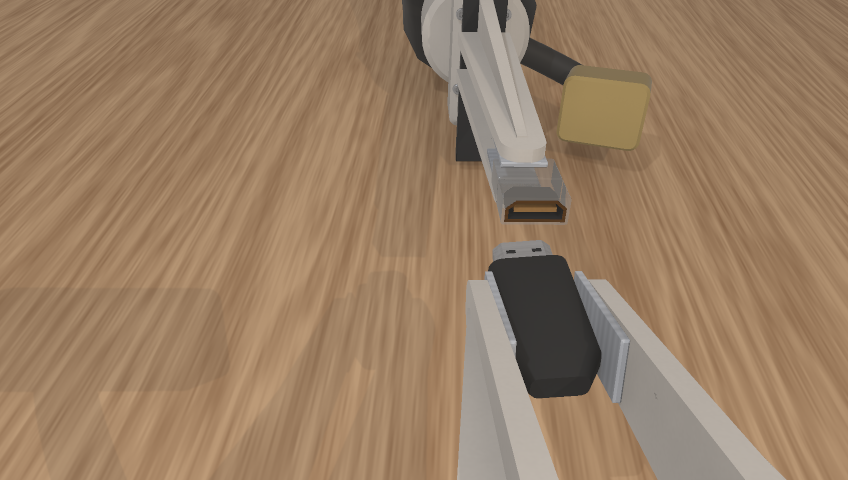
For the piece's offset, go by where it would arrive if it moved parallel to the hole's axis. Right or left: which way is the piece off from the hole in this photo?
It's off to the left.

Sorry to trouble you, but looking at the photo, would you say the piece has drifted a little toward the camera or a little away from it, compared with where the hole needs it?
away

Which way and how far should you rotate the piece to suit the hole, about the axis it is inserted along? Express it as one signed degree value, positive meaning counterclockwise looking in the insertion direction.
-5°

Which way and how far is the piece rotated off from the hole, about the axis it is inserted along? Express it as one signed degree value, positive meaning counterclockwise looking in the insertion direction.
+5°
